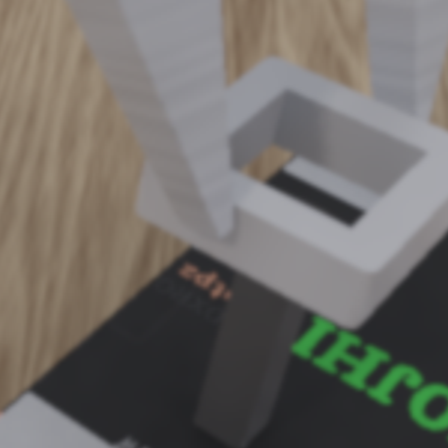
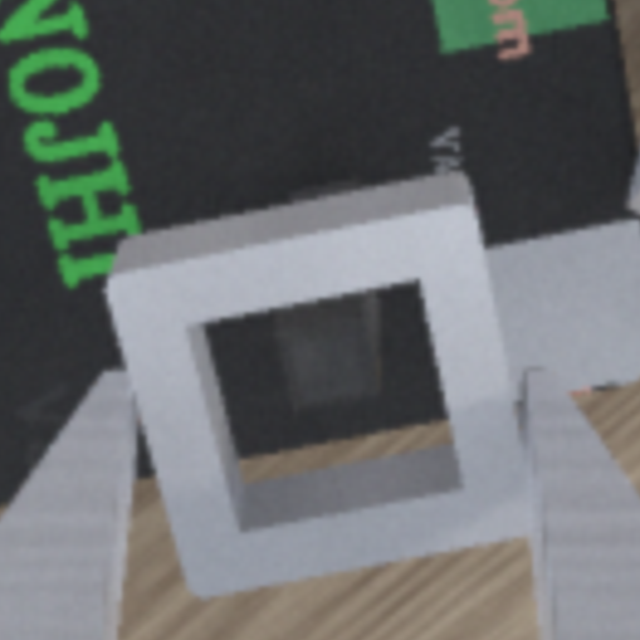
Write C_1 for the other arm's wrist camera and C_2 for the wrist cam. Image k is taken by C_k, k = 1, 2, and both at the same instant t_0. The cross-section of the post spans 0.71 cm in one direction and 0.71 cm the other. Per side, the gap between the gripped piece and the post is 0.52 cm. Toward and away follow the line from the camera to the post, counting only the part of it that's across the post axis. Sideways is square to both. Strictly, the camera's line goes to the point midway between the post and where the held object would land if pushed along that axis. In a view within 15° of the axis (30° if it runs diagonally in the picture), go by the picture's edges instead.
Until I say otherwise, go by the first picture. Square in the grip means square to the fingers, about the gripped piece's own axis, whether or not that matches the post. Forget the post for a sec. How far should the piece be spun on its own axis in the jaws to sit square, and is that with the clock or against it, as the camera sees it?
12 degrees with the clock
